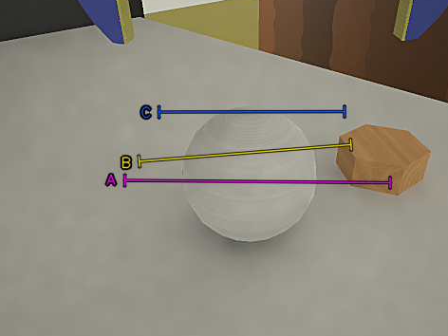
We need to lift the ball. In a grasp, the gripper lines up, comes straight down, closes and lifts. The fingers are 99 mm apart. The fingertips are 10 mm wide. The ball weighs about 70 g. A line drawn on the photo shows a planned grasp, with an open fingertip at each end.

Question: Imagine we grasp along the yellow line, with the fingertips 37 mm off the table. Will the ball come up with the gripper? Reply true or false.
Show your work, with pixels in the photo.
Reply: Open fingertips: (139, 161) and (350, 144)
Way in: clear.
The fingers overlap it by 23 mm from their tips.
Width at the pads: 57 mm
Once gripped, the pads press on it about 10° from head-on.
Weight: about 70 g
Center of mass: (249, 173), 6 mm horizontally from the middle of where it's gripped
The pads can hold that.
Answer: true
